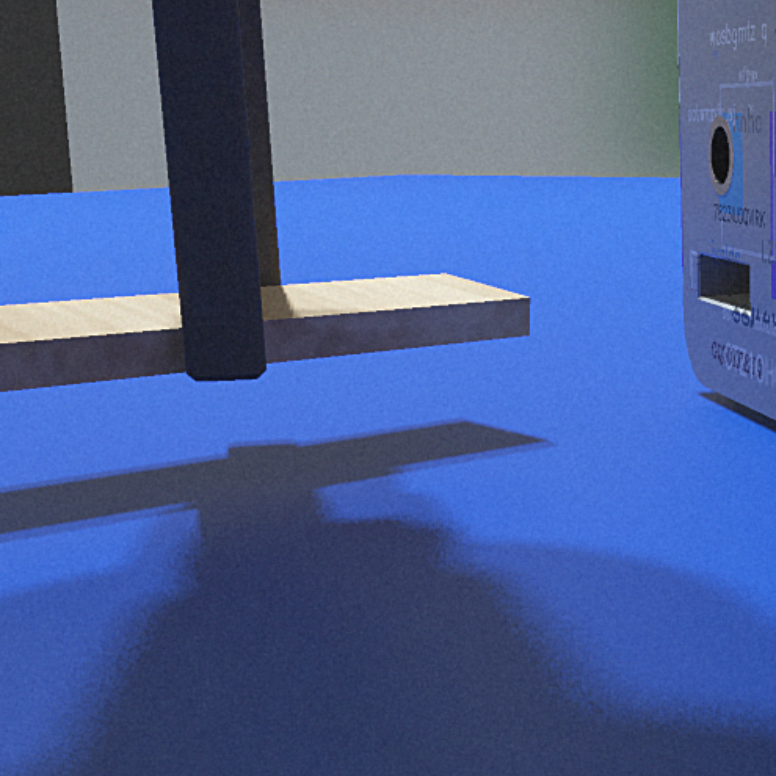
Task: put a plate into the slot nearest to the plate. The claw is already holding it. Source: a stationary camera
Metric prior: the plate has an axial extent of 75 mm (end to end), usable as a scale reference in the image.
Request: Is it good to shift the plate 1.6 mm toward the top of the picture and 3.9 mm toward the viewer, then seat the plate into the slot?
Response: No. Swing the plate's back end 21° away from the viewer, pivoting on its tip. Twist it 5° anticlockwise, as seen from its back end. Then make that move, and push it straight in.
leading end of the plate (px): (487, 303)
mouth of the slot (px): (722, 281)
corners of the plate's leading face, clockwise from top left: (446, 273), (531, 297), (530, 335), (446, 309)
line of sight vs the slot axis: 71°
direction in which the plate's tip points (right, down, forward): [0.73, -0.12, 0.68]
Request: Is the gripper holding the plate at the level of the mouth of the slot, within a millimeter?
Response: no
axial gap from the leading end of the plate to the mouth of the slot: 35.4 mm
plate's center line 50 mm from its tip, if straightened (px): (119, 321)
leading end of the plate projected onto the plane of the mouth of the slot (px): (714, 292)
